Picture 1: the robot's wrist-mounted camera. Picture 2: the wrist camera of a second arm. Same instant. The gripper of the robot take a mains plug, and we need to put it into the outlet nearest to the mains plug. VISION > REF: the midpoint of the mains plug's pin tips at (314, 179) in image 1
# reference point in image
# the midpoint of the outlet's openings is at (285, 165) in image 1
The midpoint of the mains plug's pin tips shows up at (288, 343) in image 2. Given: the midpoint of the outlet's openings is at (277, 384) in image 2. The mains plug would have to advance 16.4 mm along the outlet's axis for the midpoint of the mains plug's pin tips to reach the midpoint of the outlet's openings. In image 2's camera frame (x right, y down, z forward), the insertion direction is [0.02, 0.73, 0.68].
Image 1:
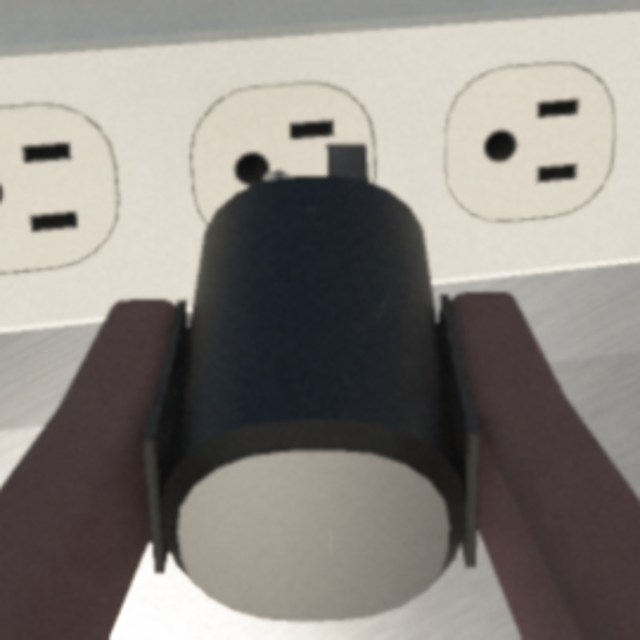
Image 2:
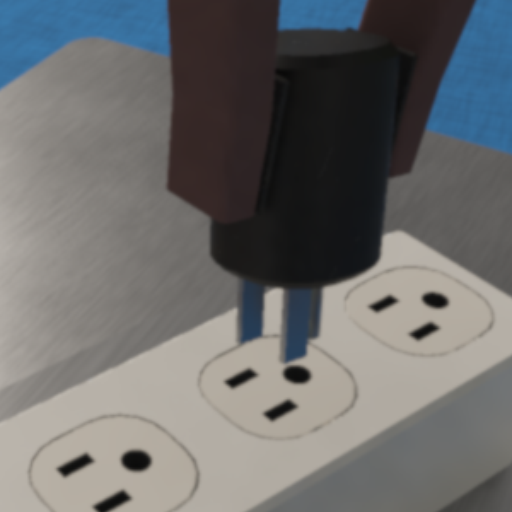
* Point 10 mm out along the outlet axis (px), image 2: (283, 350)
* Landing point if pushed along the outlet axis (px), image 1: (302, 143)
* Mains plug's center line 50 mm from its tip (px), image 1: (314, 448)
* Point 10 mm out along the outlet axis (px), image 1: (291, 188)

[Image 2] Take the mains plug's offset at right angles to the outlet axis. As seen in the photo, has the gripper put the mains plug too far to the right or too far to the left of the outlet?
It has put it too far to the right.

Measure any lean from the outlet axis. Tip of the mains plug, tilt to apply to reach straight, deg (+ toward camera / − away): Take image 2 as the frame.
-16°

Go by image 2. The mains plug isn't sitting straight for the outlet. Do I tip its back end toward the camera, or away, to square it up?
Toward

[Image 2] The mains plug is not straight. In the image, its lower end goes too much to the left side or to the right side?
right

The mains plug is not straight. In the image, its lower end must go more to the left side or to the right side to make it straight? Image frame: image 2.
left

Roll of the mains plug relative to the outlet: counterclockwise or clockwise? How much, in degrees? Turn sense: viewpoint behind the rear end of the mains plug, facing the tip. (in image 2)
0°

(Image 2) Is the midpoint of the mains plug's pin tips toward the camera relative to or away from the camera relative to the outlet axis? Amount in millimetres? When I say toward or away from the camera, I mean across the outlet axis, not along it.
Toward, 5.1 mm

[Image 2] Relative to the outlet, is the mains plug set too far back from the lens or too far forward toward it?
Too far forward toward the lens, 5.1 mm.
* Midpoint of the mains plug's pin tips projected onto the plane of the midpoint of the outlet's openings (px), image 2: (279, 400)
